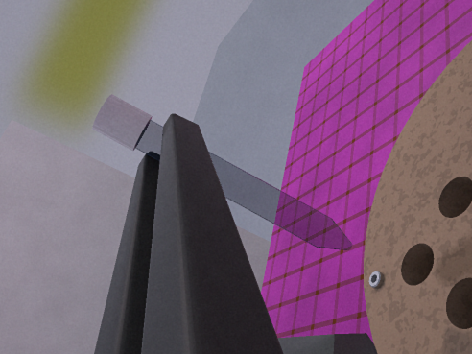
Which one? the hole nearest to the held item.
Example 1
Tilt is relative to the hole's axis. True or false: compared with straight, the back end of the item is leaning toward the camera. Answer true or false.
false
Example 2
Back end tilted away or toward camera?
away
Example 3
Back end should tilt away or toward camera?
toward
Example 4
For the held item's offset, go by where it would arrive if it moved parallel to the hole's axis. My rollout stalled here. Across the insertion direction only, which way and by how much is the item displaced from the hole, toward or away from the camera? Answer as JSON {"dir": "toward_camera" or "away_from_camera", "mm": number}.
{"dir": "toward_camera", "mm": 1.6}
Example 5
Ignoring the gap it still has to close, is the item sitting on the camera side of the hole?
Yes
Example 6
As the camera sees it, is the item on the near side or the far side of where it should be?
the near side
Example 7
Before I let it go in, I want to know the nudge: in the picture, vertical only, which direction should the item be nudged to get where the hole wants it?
Up
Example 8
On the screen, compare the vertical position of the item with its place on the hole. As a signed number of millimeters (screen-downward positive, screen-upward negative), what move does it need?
-3.6 mm
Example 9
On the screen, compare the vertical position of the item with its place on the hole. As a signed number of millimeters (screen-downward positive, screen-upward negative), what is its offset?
+3.6 mm
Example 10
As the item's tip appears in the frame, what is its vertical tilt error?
Tip tilted down
